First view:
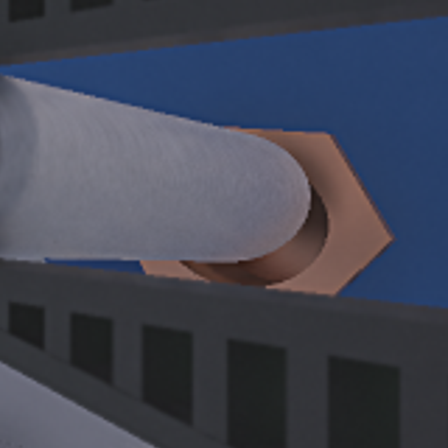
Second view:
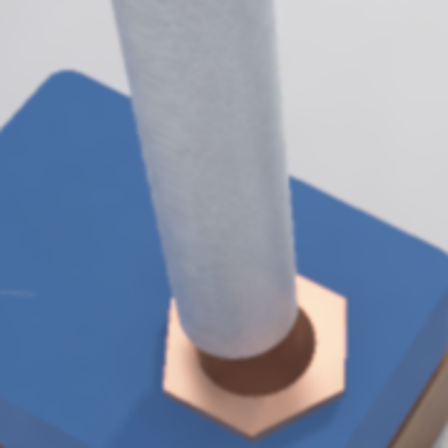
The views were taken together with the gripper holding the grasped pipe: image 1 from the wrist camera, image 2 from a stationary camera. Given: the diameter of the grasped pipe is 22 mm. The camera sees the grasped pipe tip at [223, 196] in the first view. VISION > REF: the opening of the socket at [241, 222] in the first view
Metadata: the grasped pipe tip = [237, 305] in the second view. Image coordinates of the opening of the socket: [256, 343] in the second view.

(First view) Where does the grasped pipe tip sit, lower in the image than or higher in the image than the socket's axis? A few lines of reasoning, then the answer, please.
Tip at [223, 196], socket at [241, 222]
Gap along the axis ≈ 8.2 mm
Pushed straight in, it lands at [238, 196]
Its miss has a component of 26.1 px toward the top of the picture
Scale that way ≈ 5.79 px/mm
Offset = 26.1 / 5.79 = 4.5 mm
Final answer: Higher

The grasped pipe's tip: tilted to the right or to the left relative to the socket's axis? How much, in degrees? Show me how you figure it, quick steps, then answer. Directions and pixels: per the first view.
Tip at [223, 196]
50 mm back along its center line: [123, 183]
If it were straight, that would be at [114, 193]
The difference has a component of 9.1 px to the right
At about 8.27 px/mm, that's 9.1 / 8.27 = 1.1 mm
Its tail end leans asin(1.1 / 50) = 1° that way, so its tip points to the left
Final answer: Left, 1°

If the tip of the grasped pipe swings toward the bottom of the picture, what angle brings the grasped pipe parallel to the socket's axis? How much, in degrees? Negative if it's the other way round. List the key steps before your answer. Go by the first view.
Tip at [223, 196]
50 mm back along its center line: [123, 183]
If it were straight, that would be at [114, 193]
The difference has a component of 9.7 px toward the top of the picture
At about 6.87 px/mm, that's 9.7 / 6.87 = 1.4 mm
Its tail end leans asin(1.4 / 50) = 2° that way, so its tip points toward the bottom of the picture
Final answer: -2
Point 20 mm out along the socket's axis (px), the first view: [204, 223]
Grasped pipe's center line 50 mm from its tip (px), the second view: [212, 133]
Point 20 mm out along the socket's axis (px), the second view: [248, 288]
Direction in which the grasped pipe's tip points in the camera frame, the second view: [-0.04, 0.56, 0.83]
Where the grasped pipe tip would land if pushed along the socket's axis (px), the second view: [241, 327]

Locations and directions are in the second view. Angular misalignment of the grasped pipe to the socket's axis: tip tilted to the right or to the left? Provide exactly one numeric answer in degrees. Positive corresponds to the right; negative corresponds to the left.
0
